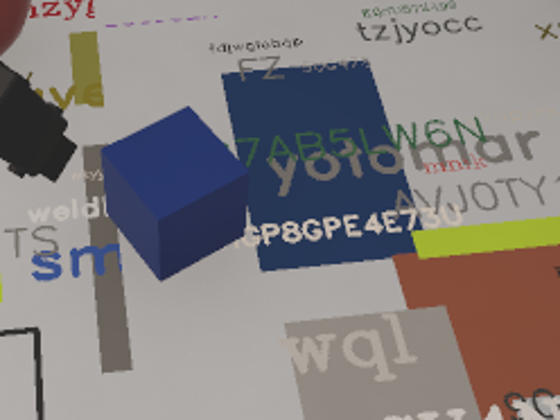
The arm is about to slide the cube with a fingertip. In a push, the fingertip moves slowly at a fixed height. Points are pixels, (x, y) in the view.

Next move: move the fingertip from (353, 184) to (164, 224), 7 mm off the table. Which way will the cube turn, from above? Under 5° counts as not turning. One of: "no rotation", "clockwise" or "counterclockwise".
clockwise
